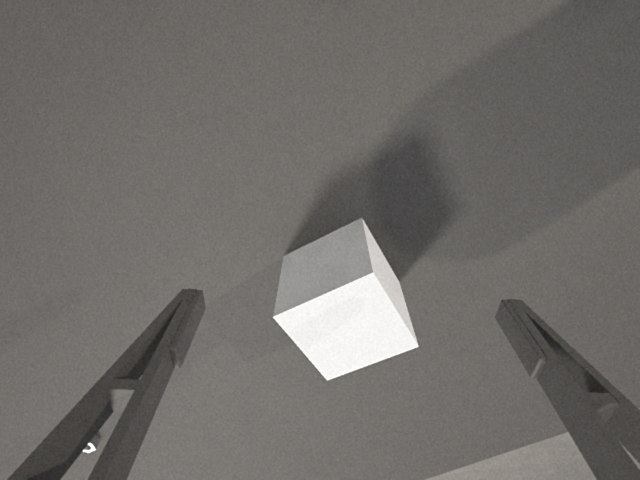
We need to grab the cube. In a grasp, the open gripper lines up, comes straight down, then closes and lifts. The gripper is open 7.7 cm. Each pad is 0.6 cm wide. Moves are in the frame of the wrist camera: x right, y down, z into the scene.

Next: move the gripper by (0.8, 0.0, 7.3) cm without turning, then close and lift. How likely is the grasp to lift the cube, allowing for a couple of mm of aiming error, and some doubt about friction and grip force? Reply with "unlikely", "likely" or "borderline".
likely
